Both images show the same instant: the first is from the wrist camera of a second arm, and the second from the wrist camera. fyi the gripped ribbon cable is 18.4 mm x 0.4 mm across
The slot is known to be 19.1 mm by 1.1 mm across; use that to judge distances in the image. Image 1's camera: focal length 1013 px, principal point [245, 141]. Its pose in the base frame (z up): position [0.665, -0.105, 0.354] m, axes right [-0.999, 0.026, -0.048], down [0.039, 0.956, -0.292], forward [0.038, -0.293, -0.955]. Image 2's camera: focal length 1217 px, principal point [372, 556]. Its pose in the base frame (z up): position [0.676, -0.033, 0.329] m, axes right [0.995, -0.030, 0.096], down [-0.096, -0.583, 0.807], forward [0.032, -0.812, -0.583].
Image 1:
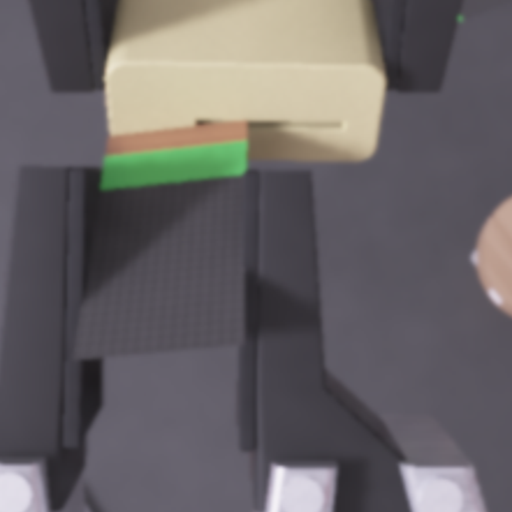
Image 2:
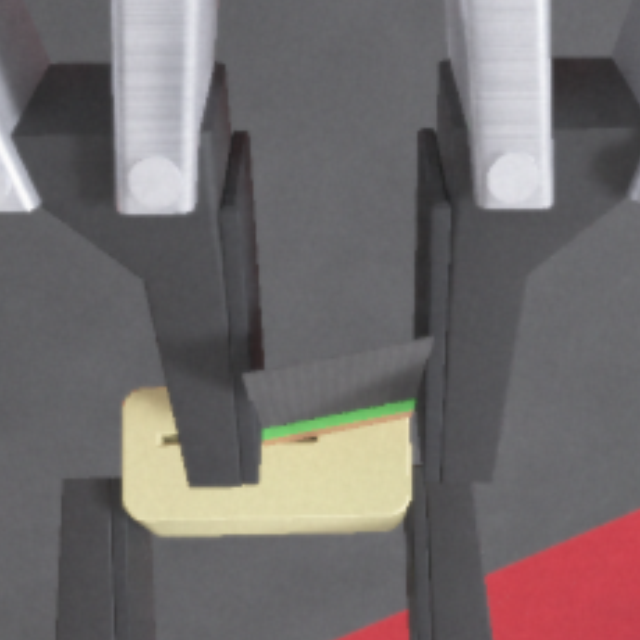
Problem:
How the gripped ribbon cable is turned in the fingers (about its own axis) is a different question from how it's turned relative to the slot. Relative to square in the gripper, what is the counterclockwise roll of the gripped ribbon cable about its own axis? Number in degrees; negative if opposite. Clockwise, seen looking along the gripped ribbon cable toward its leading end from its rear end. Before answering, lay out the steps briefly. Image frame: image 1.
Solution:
Across its leading end, its midline runs from [111, 136] to [244, 120]
Square in the fingers, that would run from [109, 127] to [244, 130]
So it's rolled about 11° counterclockwise
Answer: 11
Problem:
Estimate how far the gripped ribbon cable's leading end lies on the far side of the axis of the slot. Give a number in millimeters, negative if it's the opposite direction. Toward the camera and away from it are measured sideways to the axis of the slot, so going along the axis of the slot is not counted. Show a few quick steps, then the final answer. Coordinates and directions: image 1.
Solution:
Image 1: leading end at [177, 128], slot at [270, 125]
Image 2: leading end at [337, 430], slot at [238, 437]
Let g be the gap along the axis, d the offset away from image 1's camera, and s the offset to the right in image 1
s ≈ -12.1 mm
In image 1 it looks 0.1 mm out along the axis: 0.67 g + 0.74 d + 0.05 s = 0.1
In image 2 it looks -4.0 mm out along the axis: 0.21 g + 0.89 d + 0.39 s = -4.0
Solving: g = 0.2 mm, d = 0.8 mm
Answer: 0.8
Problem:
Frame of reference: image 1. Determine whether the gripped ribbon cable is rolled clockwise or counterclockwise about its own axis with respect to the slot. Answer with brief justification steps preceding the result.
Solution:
Across its leading end, its midline runs from [111, 136] to [244, 120]
Matched to the slot, that would run from [109, 127] to [244, 130]
So it's rolled about 11° counterclockwise
Answer: counterclockwise
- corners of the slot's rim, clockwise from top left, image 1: [197, 121], [344, 123], [343, 130], [197, 127]
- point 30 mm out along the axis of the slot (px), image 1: [275, 310]
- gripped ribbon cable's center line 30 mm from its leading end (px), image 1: [160, 313]
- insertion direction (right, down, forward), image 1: [0.00, -0.68, 0.73]
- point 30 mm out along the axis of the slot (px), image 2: [211, 377]
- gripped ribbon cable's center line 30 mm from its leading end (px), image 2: [338, 369]
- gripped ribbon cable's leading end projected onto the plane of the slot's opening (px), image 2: [337, 430]
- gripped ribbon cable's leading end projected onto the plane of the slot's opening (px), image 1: [177, 127]
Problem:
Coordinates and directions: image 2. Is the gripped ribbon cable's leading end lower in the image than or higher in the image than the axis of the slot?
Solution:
higher
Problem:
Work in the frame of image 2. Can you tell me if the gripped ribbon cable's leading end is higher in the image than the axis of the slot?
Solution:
yes
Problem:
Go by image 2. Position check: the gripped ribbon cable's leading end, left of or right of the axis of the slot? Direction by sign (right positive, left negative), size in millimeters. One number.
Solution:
12.1
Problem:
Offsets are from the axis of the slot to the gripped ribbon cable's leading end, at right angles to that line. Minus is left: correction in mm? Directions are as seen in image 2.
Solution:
-12.1 mm
